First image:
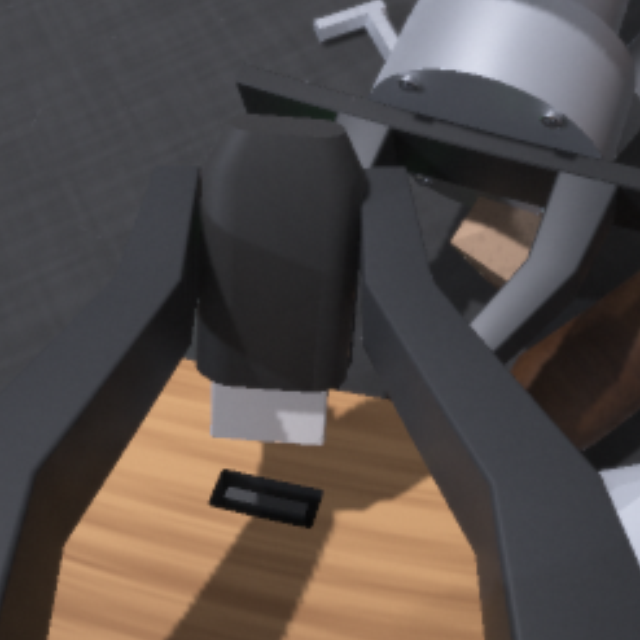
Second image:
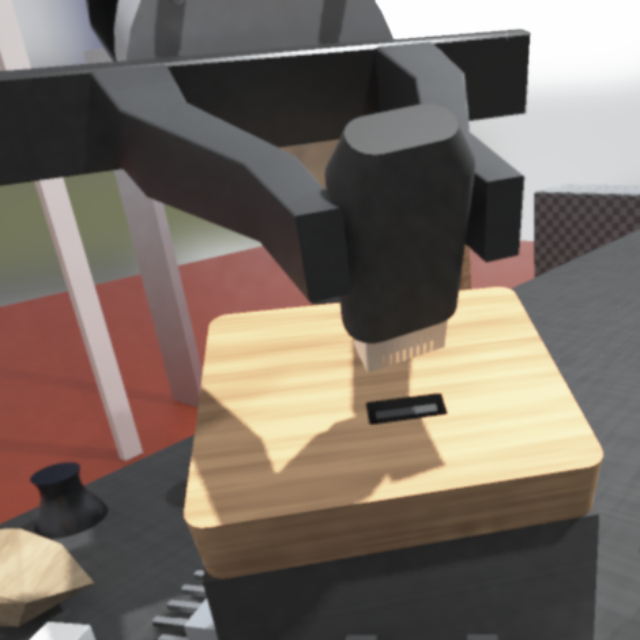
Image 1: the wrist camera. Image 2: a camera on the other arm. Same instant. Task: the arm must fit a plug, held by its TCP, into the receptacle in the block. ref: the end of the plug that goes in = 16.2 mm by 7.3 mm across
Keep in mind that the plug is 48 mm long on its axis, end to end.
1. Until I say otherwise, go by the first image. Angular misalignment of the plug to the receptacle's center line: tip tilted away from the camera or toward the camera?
Toward
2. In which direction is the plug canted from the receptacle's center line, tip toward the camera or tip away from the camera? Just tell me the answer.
Toward
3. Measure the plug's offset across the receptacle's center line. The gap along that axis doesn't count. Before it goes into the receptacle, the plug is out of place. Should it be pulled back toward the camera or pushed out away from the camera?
Pulled back
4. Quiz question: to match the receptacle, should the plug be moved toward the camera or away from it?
Toward it
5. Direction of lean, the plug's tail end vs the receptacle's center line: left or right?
Right
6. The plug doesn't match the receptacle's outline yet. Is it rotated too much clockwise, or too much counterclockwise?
It's rotated too much counterclockwise.
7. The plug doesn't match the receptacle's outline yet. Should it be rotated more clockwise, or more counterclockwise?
It should be rotated more clockwise.
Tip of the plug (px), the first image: (268, 428)
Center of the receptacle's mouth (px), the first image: (265, 498)
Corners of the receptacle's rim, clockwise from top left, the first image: (222, 467), (324, 489), (312, 529), (206, 505)
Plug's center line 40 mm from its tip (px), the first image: (283, 183)
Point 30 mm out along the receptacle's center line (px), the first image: (254, 387)
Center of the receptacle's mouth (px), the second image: (406, 408)
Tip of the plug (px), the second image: (400, 346)
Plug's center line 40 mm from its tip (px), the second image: (401, 179)
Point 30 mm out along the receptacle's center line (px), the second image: (399, 283)
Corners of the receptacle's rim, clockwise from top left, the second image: (365, 402), (441, 392), (448, 414), (369, 425)
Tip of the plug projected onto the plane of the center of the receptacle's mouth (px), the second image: (404, 414)
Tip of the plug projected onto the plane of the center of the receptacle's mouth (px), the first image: (273, 489)
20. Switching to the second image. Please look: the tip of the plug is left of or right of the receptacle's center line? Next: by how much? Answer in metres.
0.000 m
